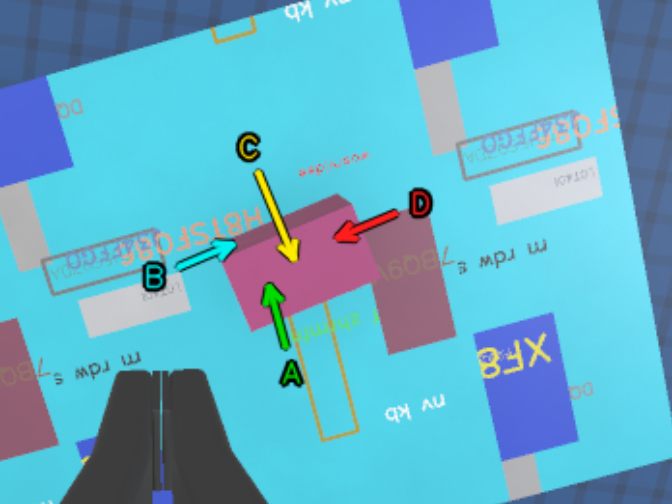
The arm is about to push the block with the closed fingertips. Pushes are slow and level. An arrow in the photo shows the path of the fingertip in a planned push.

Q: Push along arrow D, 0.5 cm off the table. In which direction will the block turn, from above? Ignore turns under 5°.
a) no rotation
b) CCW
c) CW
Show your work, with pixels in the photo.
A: The push goes from [395, 213] to [338, 237].
In the photo, it goes mostly left.
The center of mass is at [295, 260]. Projected to the push's height, it's at [292, 256].
The push's line passes through the center of mass.
Pushing left, through the center of mass, slides it with almost no turn.
Answer: a
